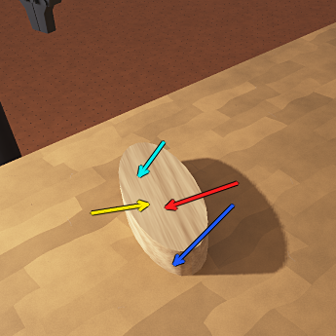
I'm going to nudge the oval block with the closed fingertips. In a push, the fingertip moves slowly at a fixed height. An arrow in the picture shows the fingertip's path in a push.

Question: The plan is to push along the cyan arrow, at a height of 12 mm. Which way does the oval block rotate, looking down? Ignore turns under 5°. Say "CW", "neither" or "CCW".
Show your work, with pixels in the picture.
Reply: The push goes from (163, 142) to (139, 175).
In the picture, it goes mostly down.
The center of mass is at (161, 201).
The push's line passes left of the center of mass.
Pushing down, left of the center of mass, turns it counterclockwise.
Answer: CCW
